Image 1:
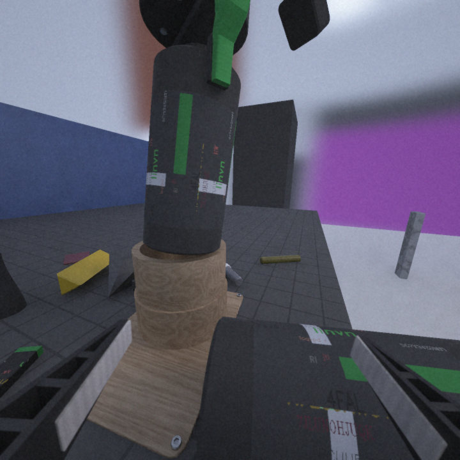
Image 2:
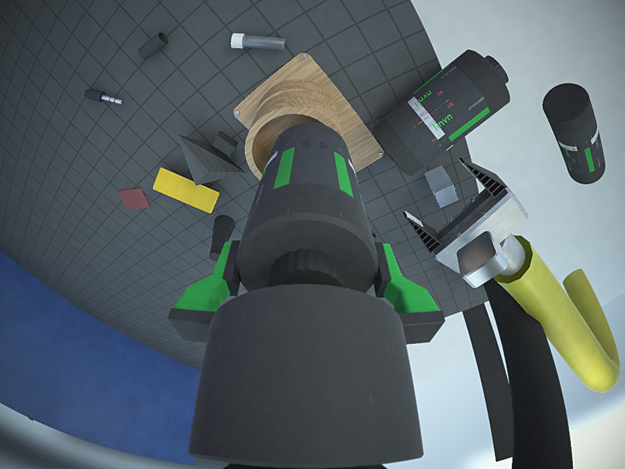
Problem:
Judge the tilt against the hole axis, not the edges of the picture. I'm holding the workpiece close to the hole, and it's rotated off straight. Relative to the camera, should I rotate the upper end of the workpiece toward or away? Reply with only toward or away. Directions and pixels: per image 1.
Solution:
toward
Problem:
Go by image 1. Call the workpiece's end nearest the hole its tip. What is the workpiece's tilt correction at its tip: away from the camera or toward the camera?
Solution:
The tip needs 3° away from the camera.
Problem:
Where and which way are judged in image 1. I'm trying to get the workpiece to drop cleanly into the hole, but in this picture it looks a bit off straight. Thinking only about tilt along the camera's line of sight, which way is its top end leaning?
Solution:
Away from the camera
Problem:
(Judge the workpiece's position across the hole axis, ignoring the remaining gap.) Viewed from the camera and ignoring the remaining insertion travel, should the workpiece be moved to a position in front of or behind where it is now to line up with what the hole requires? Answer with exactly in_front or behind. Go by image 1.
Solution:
behind
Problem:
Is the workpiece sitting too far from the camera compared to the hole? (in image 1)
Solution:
No
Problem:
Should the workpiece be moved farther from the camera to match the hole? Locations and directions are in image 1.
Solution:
Yes
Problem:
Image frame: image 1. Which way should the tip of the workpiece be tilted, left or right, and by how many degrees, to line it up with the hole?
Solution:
Right, 8 degrees
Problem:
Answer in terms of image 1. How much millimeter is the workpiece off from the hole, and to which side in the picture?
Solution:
2 mm to the right
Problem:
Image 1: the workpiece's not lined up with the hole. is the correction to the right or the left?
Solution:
to the left
